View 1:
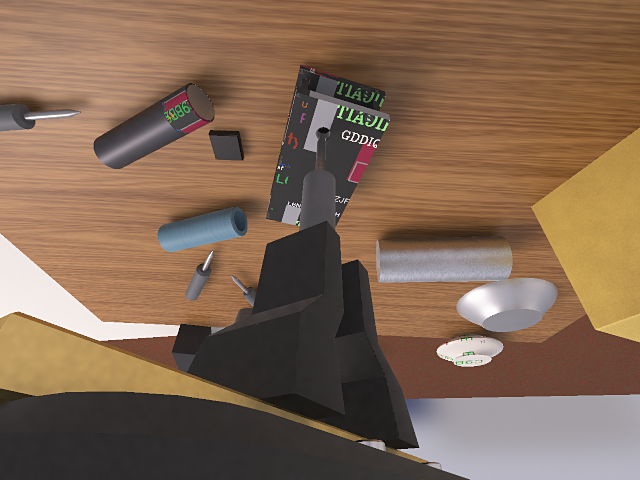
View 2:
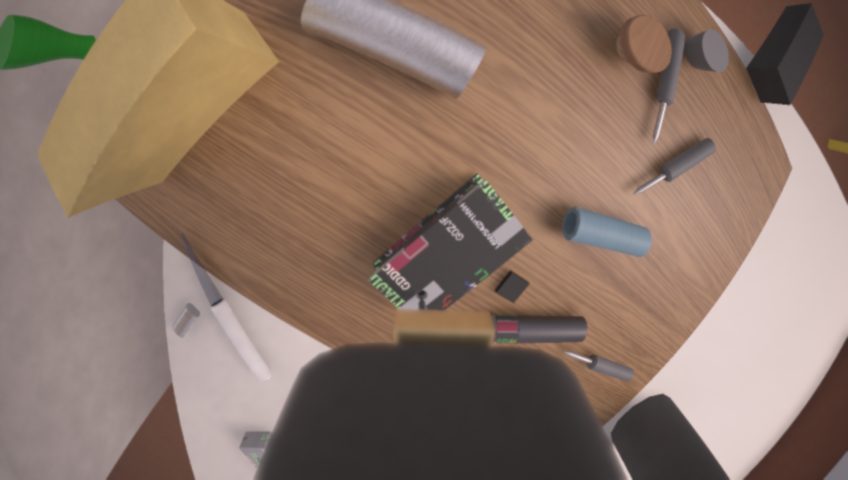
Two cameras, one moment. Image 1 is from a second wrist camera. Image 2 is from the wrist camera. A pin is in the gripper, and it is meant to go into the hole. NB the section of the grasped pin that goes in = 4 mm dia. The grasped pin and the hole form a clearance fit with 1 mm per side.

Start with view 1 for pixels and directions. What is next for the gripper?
It's lined up and straight, so push it straight in.
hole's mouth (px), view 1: [323, 133]
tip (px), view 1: [322, 134]
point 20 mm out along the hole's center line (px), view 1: [322, 162]
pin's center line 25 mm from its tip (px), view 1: [320, 172]
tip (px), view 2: [421, 298]
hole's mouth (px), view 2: [421, 295]
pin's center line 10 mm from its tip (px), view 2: [422, 307]
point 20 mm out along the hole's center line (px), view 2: [422, 314]
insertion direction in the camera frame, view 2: [-0.04, -0.33, 0.94]
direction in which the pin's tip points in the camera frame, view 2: [-0.04, -0.33, 0.94]
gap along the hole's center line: 1.8 mm
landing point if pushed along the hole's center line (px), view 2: [421, 296]
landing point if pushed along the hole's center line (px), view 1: [322, 132]
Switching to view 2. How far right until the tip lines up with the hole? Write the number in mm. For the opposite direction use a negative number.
-0.1
